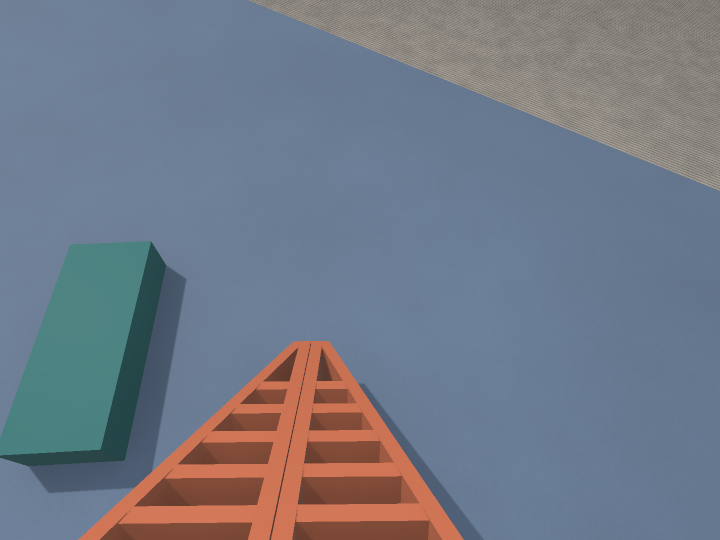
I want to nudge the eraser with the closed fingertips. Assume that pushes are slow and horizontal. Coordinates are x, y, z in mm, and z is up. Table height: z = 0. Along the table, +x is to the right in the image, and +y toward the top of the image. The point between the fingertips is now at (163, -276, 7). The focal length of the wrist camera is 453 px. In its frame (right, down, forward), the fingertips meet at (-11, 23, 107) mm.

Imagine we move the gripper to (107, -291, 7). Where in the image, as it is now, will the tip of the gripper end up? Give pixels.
(48, 433)

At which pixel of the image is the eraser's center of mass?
(95, 343)

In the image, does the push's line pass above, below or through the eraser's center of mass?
Below it

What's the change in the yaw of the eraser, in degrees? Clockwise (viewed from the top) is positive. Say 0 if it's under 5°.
33
